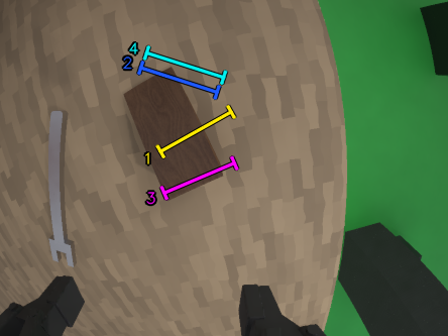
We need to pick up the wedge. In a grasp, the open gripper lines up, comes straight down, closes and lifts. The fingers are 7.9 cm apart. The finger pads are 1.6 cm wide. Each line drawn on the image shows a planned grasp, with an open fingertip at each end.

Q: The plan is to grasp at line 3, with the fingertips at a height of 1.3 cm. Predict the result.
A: It's held firmly, and lifts cleanly.
